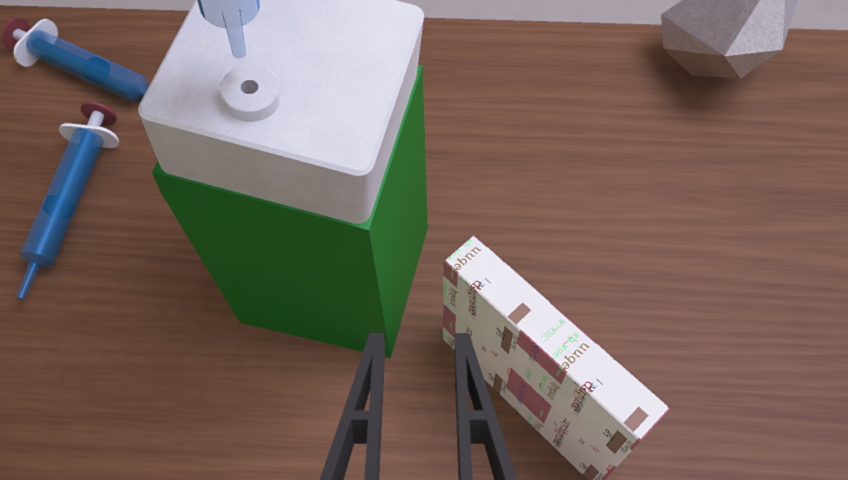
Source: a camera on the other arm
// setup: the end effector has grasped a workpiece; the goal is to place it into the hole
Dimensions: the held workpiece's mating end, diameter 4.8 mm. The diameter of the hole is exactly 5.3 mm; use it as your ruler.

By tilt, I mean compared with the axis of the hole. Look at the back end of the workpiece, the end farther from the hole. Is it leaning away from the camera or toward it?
Toward it
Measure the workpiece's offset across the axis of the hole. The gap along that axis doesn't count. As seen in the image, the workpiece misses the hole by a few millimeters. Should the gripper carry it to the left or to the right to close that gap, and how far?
To the right, 1 mm
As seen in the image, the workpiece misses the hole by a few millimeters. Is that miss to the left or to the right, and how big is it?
To the left, 1 mm
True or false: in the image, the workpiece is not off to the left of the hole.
False
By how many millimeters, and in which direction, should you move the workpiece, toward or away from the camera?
5 mm toward the camera
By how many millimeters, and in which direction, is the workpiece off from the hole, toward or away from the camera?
5 mm away from the camera
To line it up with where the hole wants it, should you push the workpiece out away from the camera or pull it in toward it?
Pull in
